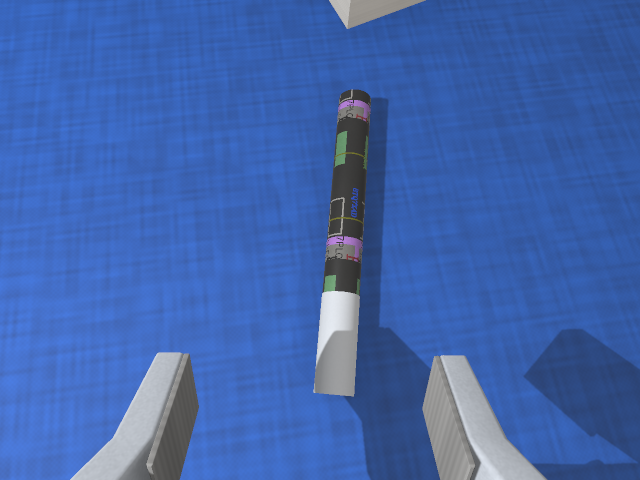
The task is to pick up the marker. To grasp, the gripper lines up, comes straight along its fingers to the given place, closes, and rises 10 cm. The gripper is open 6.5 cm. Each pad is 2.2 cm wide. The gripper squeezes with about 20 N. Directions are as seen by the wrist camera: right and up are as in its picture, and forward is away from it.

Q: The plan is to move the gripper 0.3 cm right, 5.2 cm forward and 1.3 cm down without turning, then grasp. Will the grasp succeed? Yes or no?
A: Yes
